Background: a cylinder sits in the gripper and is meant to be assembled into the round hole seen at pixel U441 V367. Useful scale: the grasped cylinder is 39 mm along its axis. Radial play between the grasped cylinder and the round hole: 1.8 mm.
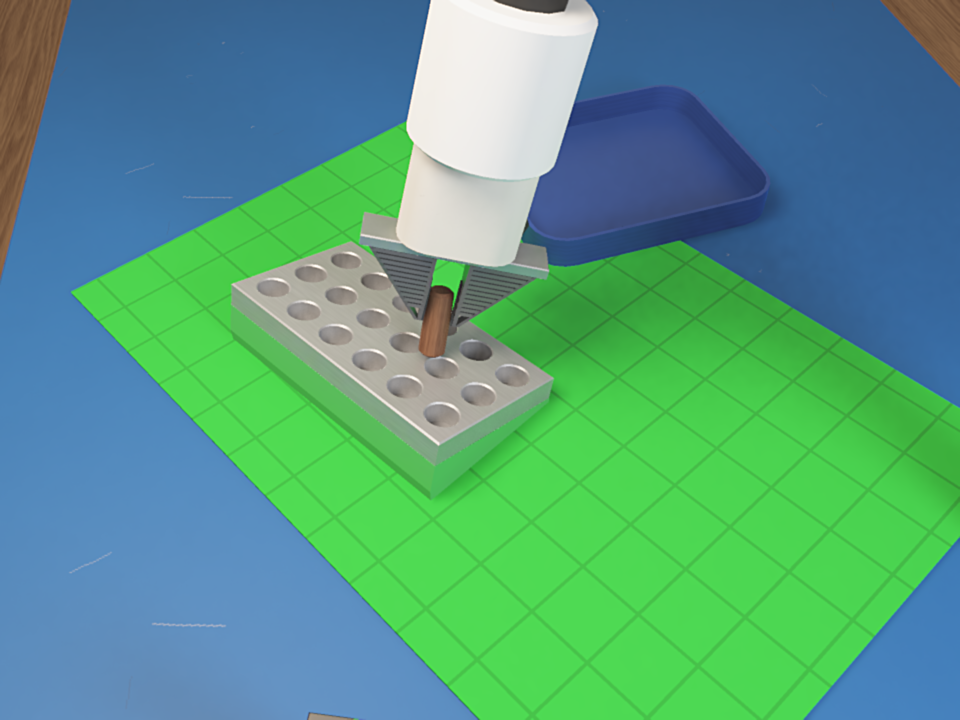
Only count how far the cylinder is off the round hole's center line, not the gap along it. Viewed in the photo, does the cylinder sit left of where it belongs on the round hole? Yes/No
Yes
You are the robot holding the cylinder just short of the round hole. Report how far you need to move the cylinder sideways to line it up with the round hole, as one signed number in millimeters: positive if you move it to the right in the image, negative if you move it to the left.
+7.1 mm
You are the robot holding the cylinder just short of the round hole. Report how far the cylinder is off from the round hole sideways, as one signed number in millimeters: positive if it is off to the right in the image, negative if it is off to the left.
-7.1 mm
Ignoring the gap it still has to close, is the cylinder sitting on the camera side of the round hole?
No
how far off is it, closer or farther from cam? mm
farther, 10.6 mm
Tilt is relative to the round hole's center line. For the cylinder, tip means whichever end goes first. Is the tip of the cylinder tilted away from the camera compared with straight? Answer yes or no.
no
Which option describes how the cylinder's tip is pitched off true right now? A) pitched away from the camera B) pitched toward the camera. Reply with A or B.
B
